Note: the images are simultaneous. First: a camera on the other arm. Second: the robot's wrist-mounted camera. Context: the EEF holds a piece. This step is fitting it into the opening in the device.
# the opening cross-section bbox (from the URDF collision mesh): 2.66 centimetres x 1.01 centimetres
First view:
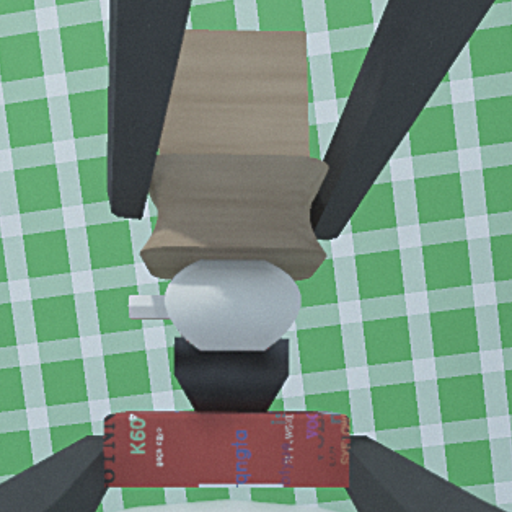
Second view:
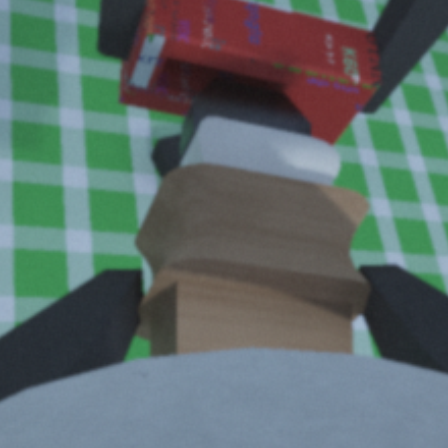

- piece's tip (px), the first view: [230, 411]
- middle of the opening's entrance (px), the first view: [256, 412]
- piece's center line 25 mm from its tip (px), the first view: [231, 305]
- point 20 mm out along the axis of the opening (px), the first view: [256, 328]
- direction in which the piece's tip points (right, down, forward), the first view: [-0.01, 1.00, 0.01]
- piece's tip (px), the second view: [245, 94]
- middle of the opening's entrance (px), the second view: [219, 87]
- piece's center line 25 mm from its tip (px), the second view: [247, 188]
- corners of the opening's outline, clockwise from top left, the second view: [166, 59], [284, 86], [267, 113], [154, 89]
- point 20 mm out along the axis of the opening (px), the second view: [220, 163]
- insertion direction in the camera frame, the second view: [-0.02, -0.88, 0.48]
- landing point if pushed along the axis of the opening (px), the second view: [245, 93]
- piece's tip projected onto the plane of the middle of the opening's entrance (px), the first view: [230, 412]
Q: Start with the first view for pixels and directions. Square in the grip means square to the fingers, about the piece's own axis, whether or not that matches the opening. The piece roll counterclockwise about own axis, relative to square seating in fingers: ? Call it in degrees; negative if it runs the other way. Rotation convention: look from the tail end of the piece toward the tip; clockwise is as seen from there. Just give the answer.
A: -20
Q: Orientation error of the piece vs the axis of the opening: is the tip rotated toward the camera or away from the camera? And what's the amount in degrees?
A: 0°
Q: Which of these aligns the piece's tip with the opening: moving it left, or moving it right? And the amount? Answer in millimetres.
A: 6.0 mm right
